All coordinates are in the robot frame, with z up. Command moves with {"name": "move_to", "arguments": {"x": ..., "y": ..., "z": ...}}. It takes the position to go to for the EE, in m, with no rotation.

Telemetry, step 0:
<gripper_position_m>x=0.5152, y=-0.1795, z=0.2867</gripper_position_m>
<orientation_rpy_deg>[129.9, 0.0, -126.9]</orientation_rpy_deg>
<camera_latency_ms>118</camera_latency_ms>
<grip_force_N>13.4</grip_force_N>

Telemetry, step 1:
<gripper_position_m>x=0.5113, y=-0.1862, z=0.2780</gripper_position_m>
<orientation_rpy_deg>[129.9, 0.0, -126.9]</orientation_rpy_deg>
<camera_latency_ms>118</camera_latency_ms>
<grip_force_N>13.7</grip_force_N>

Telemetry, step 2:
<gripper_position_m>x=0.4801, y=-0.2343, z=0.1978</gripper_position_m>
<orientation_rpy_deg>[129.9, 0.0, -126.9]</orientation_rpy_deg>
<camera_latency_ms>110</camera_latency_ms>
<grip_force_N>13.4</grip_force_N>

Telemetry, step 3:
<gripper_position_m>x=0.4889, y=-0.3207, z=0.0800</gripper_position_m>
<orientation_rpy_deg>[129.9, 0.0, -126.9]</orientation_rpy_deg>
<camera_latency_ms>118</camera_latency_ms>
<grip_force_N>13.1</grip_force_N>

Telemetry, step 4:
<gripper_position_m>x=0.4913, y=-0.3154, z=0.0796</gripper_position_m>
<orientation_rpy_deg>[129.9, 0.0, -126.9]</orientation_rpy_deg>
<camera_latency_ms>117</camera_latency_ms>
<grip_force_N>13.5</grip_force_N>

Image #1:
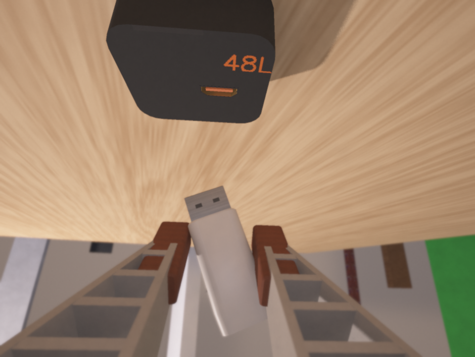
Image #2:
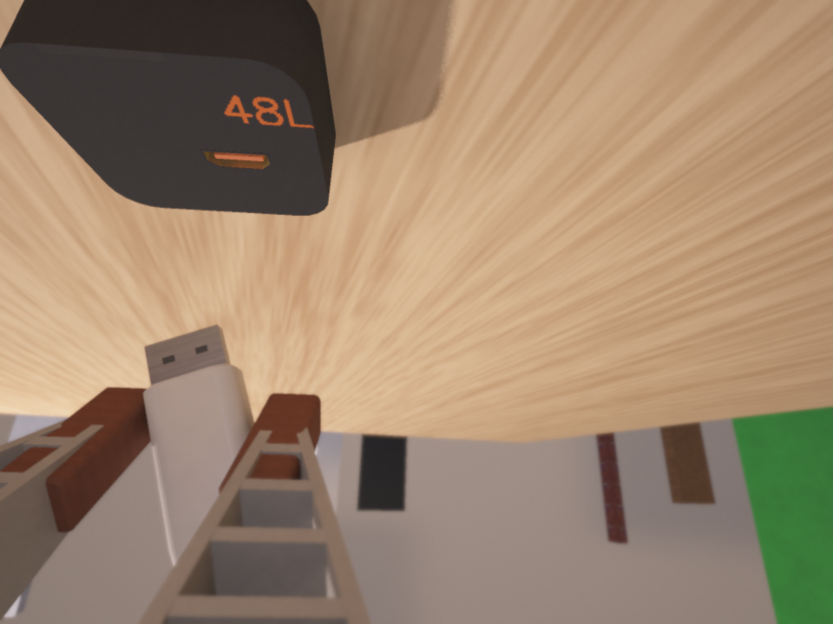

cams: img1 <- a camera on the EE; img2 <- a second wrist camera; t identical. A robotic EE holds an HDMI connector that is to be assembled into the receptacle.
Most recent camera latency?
117 ms
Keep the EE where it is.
{"name": "move_to", "arguments": {"x": 0.4913, "y": -0.3154, "z": 0.0796}}
